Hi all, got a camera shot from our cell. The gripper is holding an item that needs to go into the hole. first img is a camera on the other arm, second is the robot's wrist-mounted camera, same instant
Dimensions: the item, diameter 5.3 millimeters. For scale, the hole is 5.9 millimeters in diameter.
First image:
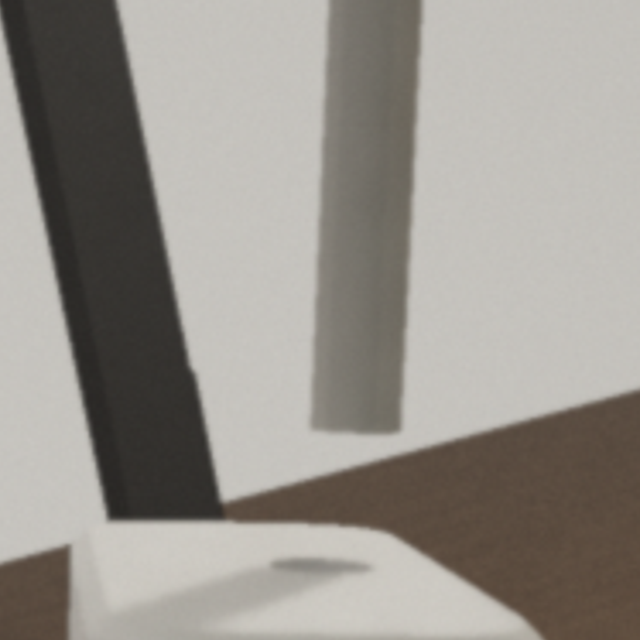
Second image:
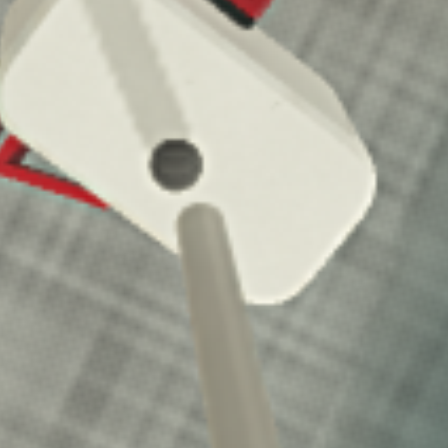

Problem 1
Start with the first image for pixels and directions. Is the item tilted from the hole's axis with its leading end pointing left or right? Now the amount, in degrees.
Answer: 0°

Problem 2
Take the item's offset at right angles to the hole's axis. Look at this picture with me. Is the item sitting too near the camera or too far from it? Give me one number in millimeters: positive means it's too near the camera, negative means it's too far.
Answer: -5.1 mm

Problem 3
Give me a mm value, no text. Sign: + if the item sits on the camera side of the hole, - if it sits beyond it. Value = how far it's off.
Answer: -5.1
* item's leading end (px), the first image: [355, 430]
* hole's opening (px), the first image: [321, 565]
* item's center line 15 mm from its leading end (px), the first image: [367, 168]
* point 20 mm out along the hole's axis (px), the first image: [337, 204]
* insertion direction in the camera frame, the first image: [-0.03, 0.99, 0.13]
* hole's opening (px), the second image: [176, 165]
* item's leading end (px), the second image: [200, 226]
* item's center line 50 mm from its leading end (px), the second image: [232, 383]
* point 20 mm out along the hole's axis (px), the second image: [184, 212]
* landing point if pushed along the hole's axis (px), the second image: [196, 208]
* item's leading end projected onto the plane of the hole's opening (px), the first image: [349, 554]
